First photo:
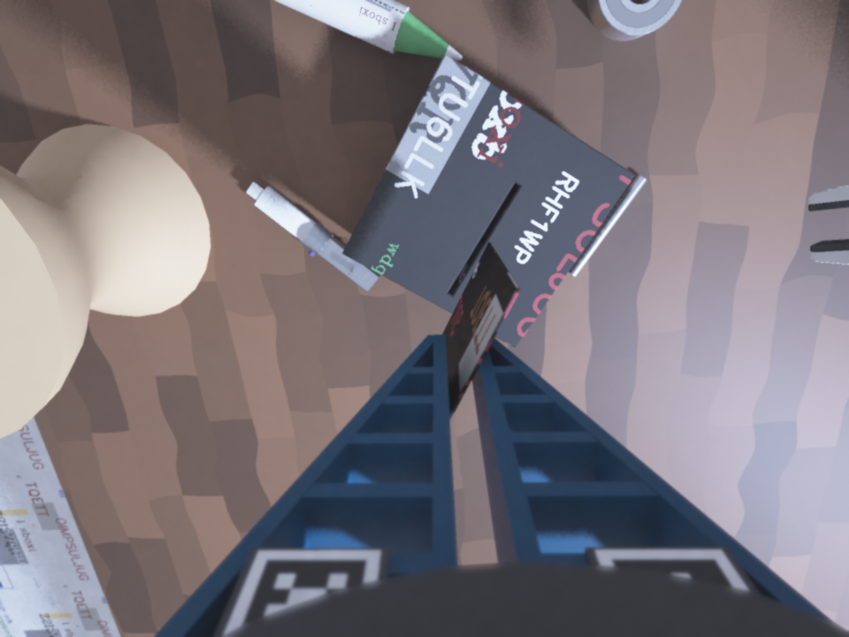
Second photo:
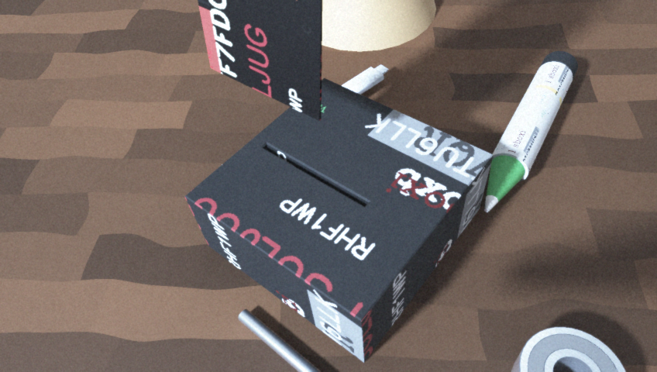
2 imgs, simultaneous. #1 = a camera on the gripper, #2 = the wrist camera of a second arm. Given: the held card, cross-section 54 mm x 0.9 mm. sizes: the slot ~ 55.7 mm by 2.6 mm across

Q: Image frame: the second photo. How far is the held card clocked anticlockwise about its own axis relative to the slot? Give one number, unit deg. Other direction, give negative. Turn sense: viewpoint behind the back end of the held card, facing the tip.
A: 5
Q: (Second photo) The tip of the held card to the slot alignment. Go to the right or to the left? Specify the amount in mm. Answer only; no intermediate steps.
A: right, 13.2 mm
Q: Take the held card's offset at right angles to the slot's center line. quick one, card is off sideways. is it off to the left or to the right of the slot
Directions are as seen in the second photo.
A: to the left
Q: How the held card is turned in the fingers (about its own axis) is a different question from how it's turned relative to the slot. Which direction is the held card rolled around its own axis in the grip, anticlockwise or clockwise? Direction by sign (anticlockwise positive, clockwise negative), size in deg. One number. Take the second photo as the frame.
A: -26
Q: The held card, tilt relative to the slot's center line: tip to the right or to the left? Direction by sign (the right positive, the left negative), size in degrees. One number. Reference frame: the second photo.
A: -6
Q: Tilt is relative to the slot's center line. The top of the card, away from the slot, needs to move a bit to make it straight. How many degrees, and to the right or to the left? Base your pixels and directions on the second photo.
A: 6° to the left
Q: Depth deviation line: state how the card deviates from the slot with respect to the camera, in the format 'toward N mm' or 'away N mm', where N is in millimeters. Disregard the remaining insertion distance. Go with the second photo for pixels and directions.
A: away 17.3 mm
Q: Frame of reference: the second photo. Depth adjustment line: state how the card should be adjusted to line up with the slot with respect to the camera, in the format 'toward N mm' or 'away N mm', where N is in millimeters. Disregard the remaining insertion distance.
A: toward 17.3 mm
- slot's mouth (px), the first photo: [482, 241]
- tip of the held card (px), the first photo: [457, 305]
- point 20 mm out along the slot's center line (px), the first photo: [486, 252]
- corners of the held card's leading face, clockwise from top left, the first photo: [486, 245], [488, 246], [430, 361], [428, 360]
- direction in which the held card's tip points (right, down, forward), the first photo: [0.05, -0.26, 0.96]
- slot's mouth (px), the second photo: [312, 172]
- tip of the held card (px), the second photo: [263, 93]
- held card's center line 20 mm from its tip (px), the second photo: [258, 48]
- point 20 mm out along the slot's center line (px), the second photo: [307, 138]
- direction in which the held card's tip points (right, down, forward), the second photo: [-0.02, 0.65, 0.76]
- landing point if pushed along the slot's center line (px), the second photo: [276, 149]
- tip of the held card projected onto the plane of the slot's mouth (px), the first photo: [454, 282]
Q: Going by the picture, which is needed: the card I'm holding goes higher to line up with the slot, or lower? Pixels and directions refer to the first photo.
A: higher
